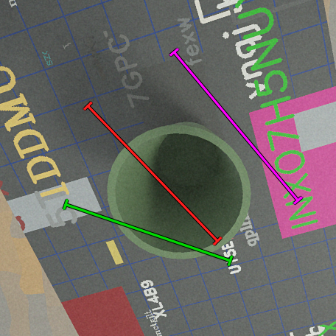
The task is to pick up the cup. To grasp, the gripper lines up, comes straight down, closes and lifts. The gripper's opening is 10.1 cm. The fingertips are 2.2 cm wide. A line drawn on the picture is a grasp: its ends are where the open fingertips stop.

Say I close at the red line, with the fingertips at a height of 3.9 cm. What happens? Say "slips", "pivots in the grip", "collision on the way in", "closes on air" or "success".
success
